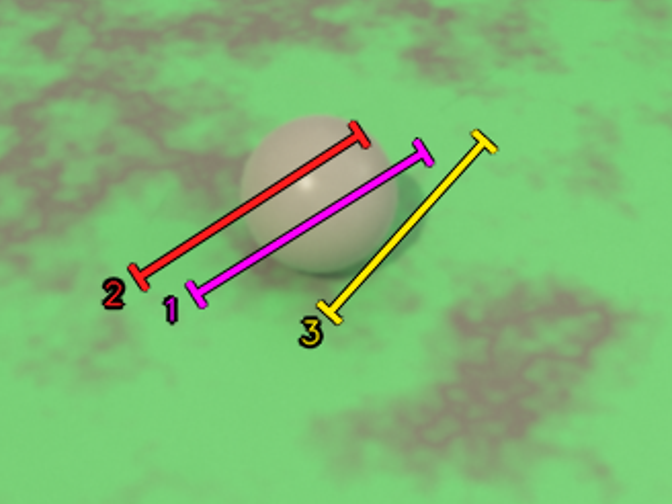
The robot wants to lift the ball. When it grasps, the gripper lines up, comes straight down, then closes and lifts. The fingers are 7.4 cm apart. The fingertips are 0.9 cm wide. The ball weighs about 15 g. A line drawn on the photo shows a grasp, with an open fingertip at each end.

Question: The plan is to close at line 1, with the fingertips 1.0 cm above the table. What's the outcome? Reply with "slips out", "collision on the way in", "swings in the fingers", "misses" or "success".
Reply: success
